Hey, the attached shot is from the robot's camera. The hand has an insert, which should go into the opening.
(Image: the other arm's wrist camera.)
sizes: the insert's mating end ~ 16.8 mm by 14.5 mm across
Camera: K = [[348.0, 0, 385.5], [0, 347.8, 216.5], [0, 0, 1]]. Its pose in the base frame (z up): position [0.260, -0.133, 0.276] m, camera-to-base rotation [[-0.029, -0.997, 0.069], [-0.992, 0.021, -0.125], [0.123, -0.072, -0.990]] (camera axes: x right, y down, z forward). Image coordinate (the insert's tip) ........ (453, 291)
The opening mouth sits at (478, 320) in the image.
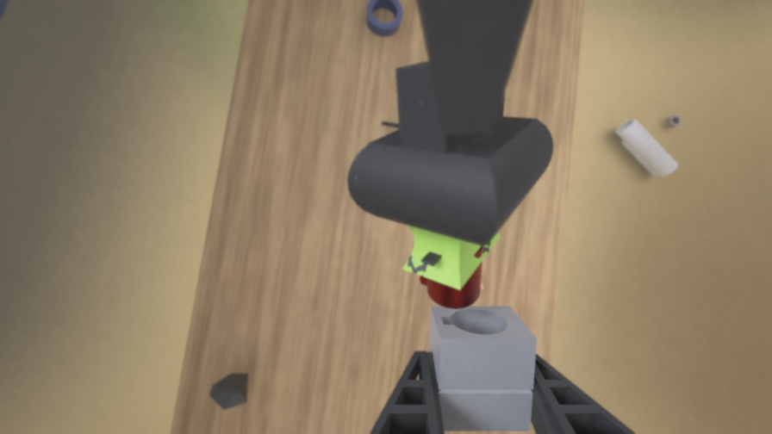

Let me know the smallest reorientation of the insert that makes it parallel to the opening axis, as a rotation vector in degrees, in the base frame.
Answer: [2, 18, -7]
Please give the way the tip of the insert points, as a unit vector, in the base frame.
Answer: [-0.84, -0.11, -0.52]
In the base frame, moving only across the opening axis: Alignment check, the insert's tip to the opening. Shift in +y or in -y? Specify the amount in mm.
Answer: -y, 7.3 mm
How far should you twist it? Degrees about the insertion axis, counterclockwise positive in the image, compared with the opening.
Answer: +36
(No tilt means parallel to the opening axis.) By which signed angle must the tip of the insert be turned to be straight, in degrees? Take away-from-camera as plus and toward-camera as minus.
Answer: -20°
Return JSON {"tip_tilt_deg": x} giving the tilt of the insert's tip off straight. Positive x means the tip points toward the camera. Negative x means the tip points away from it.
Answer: {"tip_tilt_deg": -20}
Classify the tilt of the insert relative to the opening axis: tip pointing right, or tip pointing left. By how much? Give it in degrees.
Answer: 0°
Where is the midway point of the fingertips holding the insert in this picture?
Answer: (465, 106)
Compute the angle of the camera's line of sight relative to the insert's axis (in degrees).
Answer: 49°
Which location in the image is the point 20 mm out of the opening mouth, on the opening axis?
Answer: (481, 251)
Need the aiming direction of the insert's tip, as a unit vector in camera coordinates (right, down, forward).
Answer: [0.07, 0.88, 0.48]
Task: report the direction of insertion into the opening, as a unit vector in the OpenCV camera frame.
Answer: [0.00, 0.99, 0.16]
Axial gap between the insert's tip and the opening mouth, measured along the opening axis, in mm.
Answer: 8.7 mm
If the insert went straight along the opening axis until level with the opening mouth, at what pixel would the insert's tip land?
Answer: (452, 320)
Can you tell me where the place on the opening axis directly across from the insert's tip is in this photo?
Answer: (479, 291)
